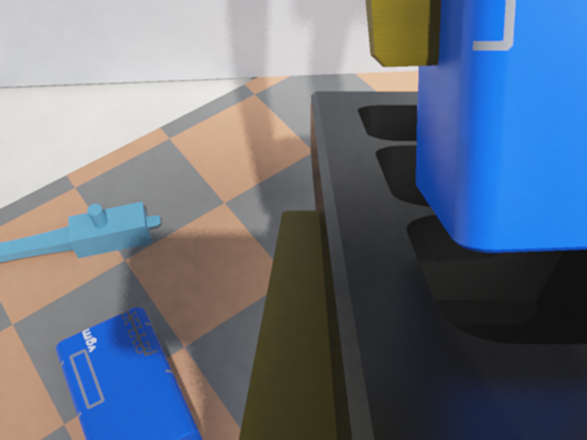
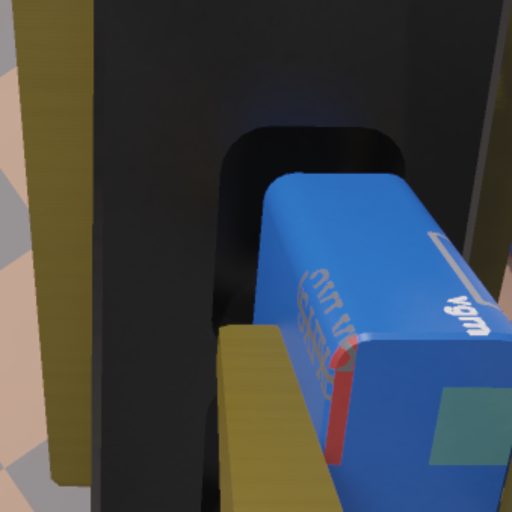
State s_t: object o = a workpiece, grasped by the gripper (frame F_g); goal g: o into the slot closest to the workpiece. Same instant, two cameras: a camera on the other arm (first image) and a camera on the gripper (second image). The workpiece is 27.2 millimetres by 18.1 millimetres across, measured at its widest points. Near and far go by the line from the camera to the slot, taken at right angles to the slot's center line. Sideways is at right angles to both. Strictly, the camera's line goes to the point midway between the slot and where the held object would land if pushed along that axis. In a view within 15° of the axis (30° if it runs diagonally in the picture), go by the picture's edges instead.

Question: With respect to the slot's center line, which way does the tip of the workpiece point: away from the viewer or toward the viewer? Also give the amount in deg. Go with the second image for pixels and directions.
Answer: Toward, 4°
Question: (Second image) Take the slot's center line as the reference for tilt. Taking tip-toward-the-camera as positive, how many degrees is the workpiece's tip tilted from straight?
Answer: 4 degrees
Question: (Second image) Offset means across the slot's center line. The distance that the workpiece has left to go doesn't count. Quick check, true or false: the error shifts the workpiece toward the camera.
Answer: False
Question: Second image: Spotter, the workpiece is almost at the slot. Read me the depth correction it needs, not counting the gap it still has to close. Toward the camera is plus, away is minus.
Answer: +1.6 mm
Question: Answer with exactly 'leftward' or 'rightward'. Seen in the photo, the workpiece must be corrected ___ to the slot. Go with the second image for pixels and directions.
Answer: leftward
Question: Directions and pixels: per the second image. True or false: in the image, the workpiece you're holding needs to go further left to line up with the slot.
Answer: True
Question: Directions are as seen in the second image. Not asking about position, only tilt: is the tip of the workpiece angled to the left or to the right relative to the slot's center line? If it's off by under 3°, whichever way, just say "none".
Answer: none
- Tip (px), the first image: [510, 209]
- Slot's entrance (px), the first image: [521, 266]
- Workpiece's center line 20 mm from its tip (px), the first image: [523, 28]
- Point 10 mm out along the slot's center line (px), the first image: [533, 186]
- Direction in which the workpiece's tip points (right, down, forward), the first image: [0.04, 0.95, 0.32]
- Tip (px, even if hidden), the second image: [327, 274]
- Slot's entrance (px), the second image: [305, 250]
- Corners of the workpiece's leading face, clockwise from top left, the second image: [269, 175], [409, 176], [380, 365], [252, 364]
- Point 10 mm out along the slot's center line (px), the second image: [316, 276]
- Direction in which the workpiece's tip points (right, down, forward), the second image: [0.00, -0.49, 0.87]
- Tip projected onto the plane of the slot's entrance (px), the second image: [319, 256]
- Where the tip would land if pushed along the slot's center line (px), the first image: [503, 263]
